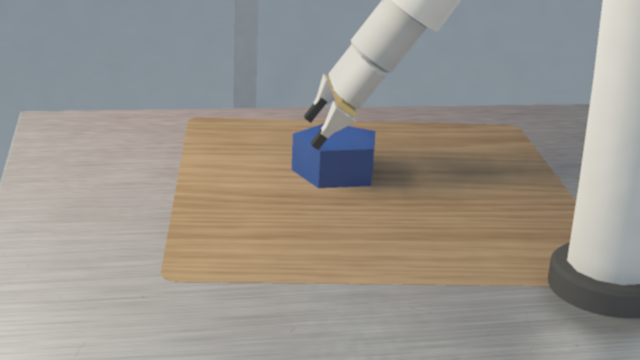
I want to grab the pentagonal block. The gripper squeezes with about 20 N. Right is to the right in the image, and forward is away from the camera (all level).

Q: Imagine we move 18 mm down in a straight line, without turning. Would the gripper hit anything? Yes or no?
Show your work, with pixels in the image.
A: Path of the gripper's tip: (310, 132) to (309, 150)
Height above the table: 41 mm to 24 mm
After 6 mm, a finger hits the pentagonal block at (319, 150).
Answer: Yes
